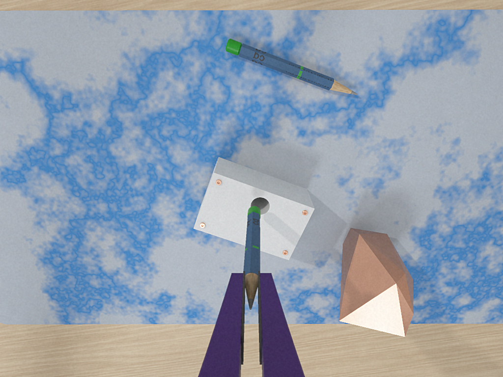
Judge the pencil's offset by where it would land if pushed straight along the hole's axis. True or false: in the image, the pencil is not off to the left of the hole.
False
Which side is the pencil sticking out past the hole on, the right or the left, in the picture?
left
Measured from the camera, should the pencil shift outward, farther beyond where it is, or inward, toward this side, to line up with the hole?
Outward
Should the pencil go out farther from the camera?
Yes
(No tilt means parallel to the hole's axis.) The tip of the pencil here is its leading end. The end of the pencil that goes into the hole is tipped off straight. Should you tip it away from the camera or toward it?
toward
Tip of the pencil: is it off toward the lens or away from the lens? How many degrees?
Away from the lens, 2°
